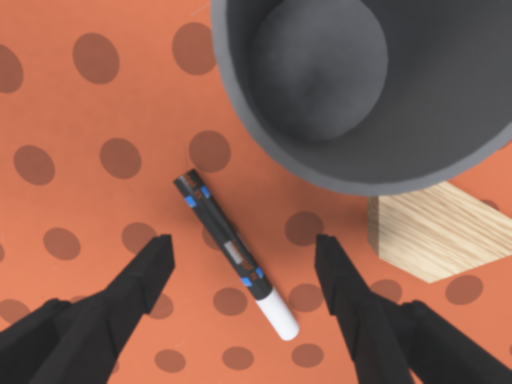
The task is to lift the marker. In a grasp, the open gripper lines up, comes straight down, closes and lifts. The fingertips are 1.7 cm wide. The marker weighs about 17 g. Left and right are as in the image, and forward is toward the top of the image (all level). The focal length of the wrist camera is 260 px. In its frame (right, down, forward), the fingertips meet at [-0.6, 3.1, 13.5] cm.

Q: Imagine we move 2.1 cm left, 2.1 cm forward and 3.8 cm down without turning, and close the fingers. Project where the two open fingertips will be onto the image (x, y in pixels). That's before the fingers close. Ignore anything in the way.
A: [156, 190] and [271, 190]

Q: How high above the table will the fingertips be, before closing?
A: 0.8 cm

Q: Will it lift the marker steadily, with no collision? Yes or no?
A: Yes
